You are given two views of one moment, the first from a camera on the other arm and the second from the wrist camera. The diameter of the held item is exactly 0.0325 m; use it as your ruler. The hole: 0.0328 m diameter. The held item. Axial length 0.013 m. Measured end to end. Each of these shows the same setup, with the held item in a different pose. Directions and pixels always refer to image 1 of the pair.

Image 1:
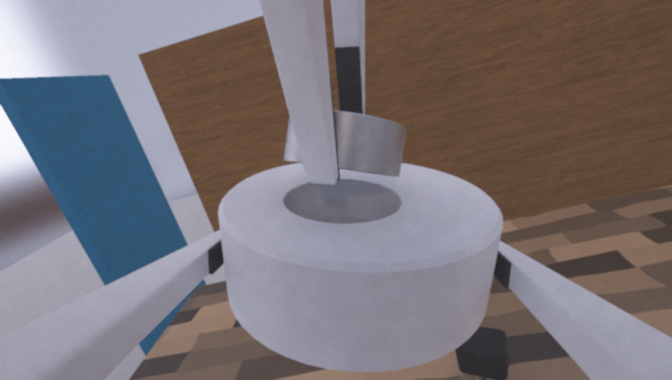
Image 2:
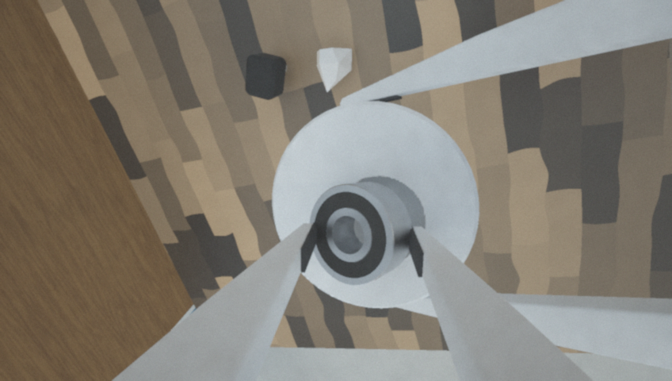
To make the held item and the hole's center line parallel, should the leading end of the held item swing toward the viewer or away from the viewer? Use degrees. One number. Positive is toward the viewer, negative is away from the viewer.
-17
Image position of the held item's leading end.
[341, 168]

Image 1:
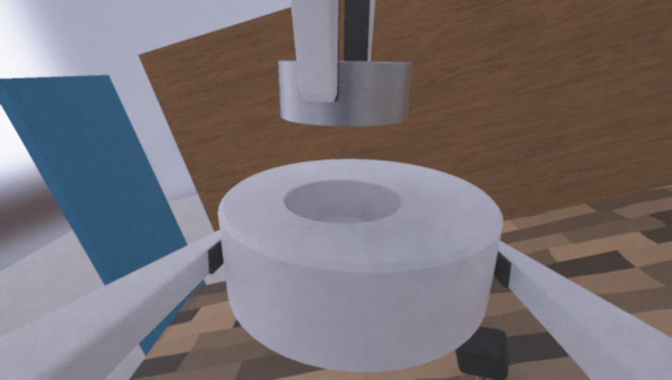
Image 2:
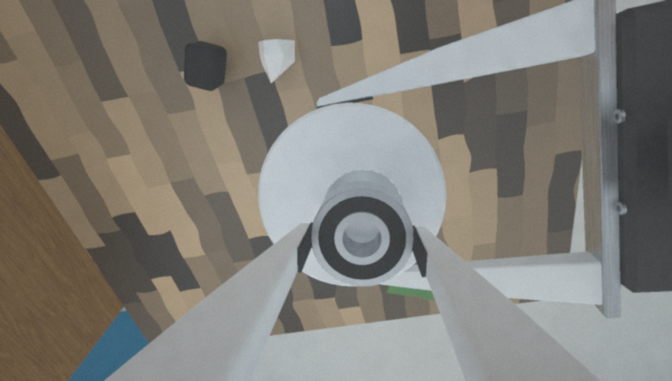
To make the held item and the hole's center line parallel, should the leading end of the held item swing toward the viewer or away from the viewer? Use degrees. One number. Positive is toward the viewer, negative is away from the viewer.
0
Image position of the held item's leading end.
[344, 115]

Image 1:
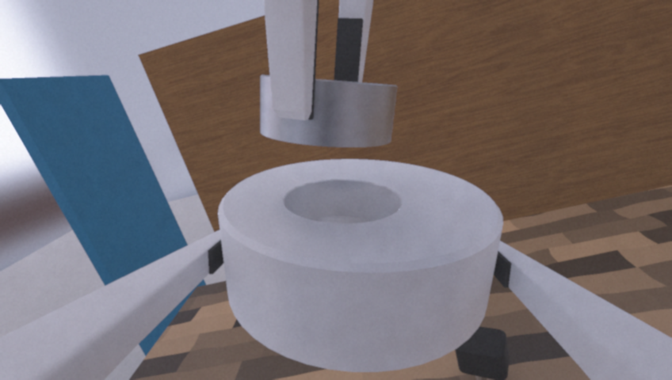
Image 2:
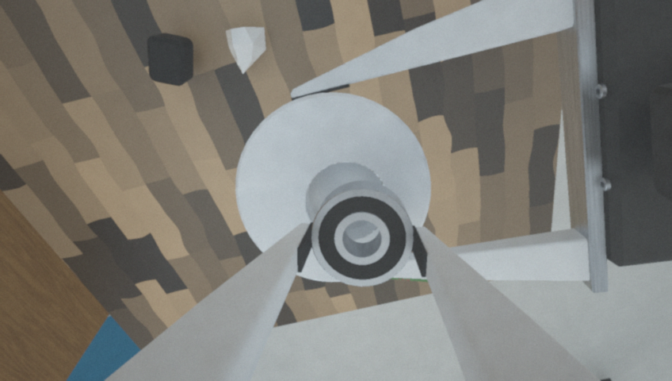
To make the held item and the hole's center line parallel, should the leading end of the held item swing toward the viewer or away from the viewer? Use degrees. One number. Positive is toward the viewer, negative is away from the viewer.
-3
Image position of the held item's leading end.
[326, 134]

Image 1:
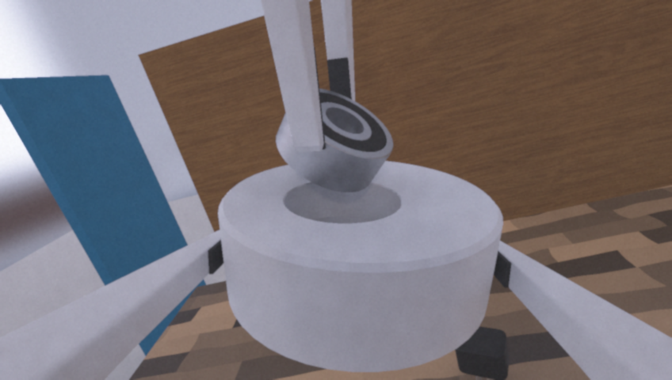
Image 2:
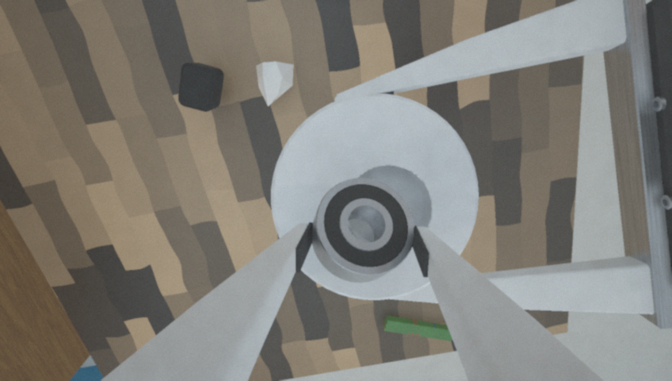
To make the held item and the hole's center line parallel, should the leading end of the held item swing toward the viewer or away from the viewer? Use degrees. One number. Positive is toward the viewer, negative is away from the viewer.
20
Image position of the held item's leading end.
[326, 154]

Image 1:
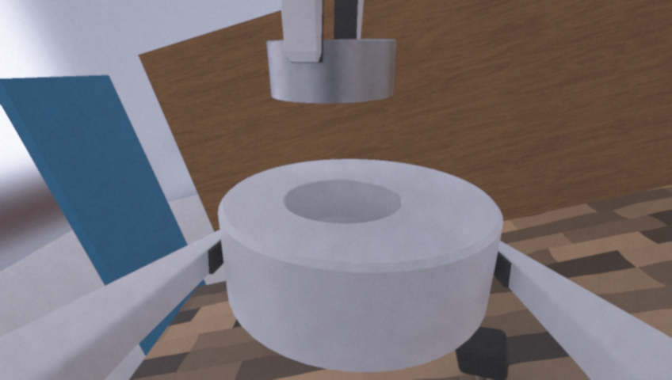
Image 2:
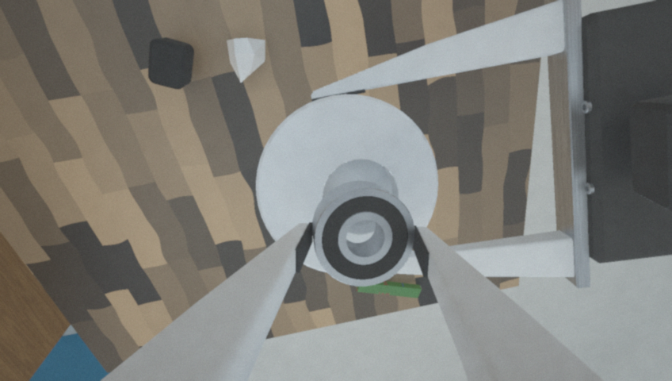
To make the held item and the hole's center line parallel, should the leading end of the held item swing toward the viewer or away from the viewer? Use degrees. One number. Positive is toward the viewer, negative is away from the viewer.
3
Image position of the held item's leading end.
[332, 93]

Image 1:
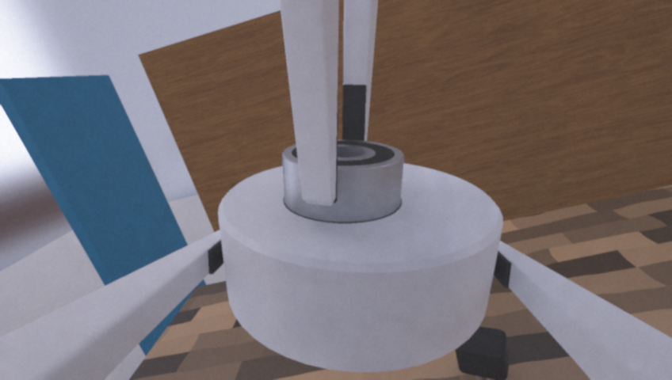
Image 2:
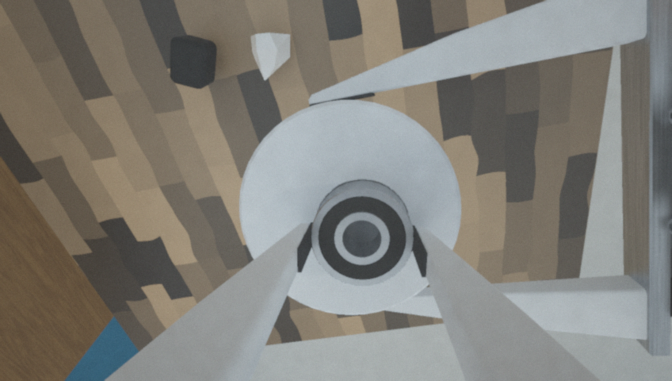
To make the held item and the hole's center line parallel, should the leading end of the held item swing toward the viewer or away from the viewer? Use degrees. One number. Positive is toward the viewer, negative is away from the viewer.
0
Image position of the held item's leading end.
[342, 197]
